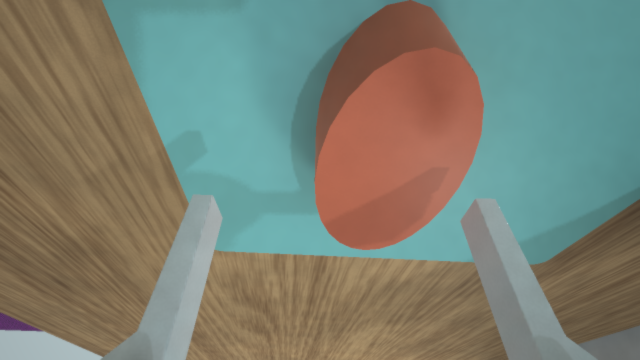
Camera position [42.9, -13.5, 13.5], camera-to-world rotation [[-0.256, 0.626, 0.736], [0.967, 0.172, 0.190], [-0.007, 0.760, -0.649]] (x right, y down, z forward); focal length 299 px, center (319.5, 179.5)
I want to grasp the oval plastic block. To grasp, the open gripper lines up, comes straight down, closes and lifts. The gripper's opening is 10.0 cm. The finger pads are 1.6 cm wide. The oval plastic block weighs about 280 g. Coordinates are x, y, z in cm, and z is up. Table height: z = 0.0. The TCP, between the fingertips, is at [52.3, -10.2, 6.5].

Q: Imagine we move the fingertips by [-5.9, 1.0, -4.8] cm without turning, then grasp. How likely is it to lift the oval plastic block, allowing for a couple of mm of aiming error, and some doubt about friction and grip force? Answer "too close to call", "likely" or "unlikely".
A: unlikely
